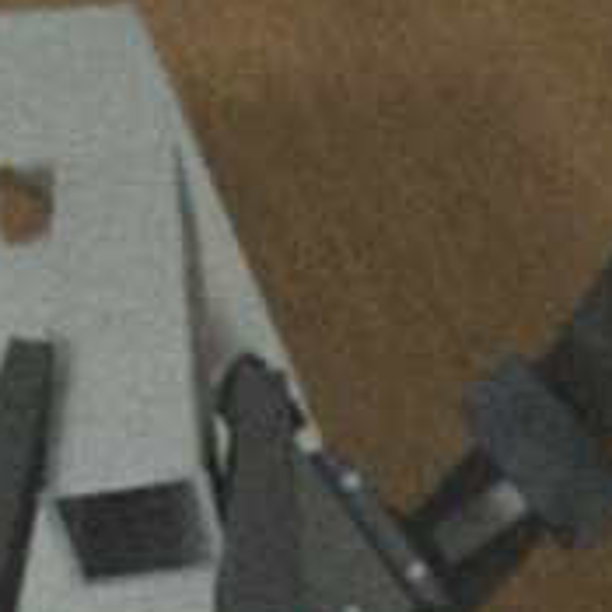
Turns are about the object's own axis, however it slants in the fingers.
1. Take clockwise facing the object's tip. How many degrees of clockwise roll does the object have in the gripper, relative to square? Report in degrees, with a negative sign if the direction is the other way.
17
